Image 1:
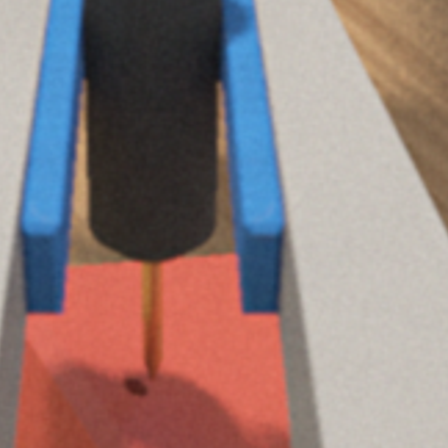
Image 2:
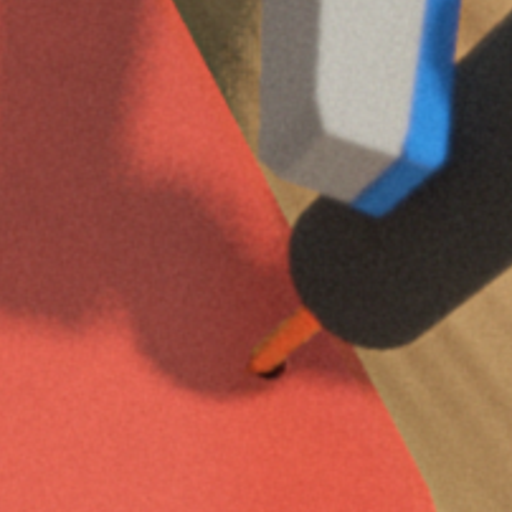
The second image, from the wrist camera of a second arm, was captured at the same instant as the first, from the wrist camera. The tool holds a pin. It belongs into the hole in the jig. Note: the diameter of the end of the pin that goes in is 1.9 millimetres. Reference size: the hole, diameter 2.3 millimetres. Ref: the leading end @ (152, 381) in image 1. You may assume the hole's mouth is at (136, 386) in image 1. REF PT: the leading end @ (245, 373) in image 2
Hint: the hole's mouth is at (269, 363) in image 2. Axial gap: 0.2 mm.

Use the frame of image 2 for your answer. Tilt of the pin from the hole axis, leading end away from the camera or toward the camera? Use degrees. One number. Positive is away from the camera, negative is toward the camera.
0.1
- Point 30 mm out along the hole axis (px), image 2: (299, 131)
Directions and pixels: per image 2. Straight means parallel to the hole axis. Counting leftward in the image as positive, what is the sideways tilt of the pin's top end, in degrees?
-22.0°
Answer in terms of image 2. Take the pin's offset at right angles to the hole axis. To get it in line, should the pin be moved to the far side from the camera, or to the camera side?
To the far side from the camera, 1 mm.
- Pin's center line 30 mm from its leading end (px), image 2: (465, 183)
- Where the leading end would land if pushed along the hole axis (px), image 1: (151, 382)
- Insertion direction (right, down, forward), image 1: [-0.38, 0.84, 0.38]
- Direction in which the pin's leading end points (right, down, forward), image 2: [-0.34, 0.30, 0.89]
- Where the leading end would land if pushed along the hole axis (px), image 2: (245, 374)
